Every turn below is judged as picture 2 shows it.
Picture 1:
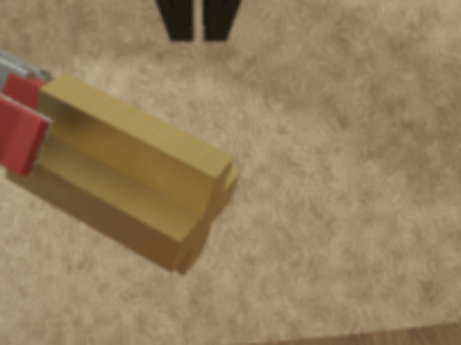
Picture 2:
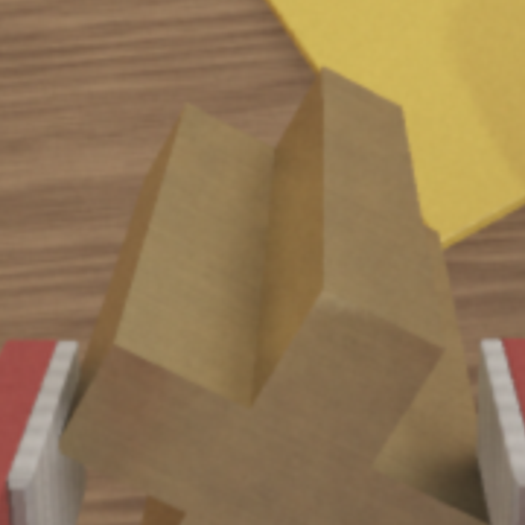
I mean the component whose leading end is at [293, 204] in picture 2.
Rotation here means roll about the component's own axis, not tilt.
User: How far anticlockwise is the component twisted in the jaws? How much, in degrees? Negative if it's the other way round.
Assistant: -29

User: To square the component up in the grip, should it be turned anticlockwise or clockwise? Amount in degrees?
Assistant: 29 deg anticlockwise
